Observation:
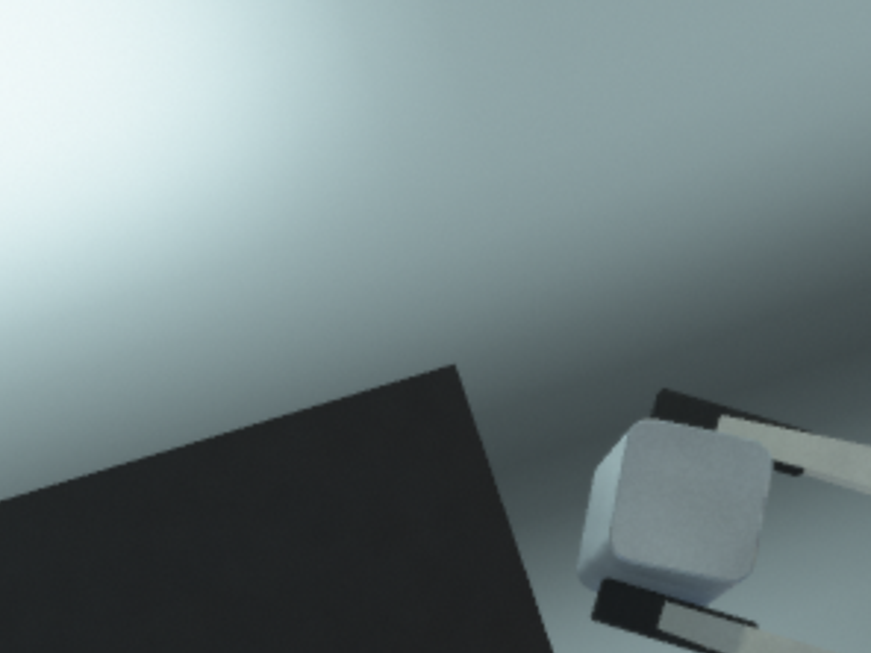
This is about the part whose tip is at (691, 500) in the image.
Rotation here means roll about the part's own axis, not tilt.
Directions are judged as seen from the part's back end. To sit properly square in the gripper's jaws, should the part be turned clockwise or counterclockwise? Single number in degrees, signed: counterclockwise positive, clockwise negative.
+5

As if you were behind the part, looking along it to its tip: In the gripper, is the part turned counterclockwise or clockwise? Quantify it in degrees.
5° clockwise

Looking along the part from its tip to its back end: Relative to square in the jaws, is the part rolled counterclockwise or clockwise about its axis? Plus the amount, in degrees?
5° counterclockwise
